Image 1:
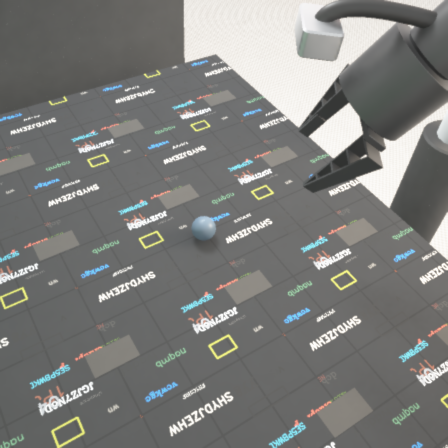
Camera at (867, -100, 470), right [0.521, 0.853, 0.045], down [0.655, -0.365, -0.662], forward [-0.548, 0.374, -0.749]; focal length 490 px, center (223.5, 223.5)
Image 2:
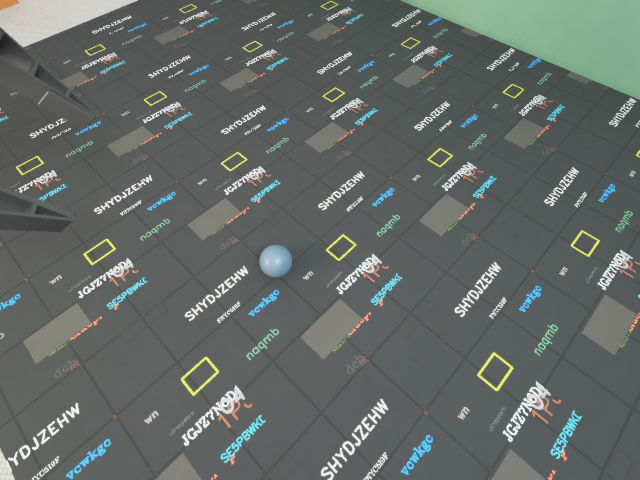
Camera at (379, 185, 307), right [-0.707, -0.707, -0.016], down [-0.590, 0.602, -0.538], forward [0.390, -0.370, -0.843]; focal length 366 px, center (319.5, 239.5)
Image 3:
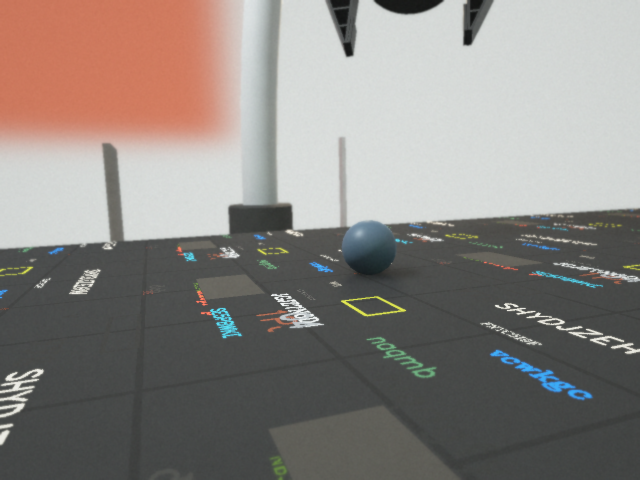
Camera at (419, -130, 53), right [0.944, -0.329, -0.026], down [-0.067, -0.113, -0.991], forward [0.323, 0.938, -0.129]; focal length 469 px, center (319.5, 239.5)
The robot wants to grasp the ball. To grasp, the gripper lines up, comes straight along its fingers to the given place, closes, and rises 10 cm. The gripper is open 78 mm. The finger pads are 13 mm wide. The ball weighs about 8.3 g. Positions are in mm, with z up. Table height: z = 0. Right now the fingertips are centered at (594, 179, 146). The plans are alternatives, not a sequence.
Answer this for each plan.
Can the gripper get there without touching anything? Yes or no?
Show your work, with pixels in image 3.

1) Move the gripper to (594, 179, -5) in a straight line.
Path of the gripper's tip: (406, 44) to (406, 253)
Height above the table: 146 mm to -5 mm
After 143 mm, a finger hits the table at (466, 247).
Answer: No

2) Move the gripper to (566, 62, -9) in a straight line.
Path of the gripper's tip: (406, 44) to (472, 299)
Height above the table: 146 mm to -9 mm
After 155 mm, a finger hits the ball at (371, 224).
Answer: No
